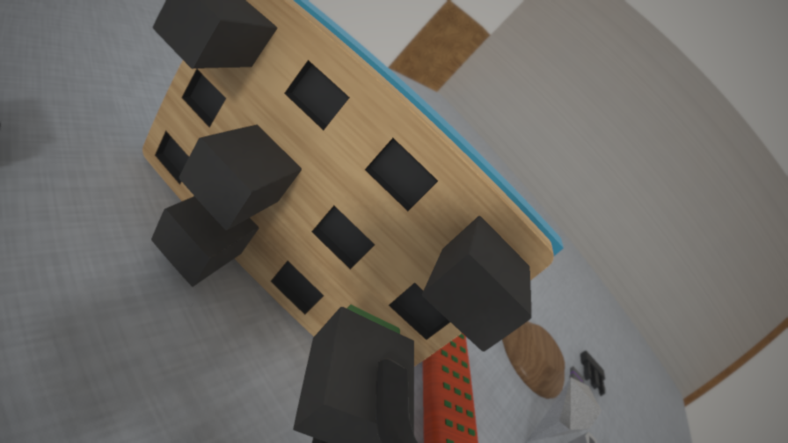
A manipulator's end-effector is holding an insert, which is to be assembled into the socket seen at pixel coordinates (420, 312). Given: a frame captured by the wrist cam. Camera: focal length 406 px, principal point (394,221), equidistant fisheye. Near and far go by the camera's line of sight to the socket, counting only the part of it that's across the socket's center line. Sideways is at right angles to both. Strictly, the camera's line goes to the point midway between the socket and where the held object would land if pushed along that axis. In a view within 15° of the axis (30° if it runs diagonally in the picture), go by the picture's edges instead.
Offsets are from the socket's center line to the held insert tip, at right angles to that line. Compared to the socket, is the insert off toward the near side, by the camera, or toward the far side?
Toward the near side, 6 mm.
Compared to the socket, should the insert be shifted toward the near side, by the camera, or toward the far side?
Toward the far side, 6 mm.
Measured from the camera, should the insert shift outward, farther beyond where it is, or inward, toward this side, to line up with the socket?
Outward
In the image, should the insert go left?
No
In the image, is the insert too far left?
Yes
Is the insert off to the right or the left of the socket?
It's off to the left.
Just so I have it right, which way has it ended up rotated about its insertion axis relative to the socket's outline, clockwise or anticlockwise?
Anticlockwise
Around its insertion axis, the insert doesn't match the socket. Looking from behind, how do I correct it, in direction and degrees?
Clockwise by 5°
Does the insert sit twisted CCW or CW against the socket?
It sits twisted 5° CCW.
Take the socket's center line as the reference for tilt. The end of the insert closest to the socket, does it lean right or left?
It leans left.
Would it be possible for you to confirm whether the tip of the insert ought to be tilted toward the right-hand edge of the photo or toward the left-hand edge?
It ought to be tilted toward the right-hand edge.
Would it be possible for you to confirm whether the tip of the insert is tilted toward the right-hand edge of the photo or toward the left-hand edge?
It is tilted toward the left-hand edge.
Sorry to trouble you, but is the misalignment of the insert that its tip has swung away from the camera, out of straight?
No
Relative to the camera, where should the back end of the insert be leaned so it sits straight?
Toward the camera
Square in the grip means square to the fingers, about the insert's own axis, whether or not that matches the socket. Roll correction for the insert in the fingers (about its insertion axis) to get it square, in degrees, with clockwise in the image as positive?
11°
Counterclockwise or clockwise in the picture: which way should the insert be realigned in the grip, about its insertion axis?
clockwise
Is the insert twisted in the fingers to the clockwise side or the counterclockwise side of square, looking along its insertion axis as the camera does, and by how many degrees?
the counterclockwise side, 11 degrees
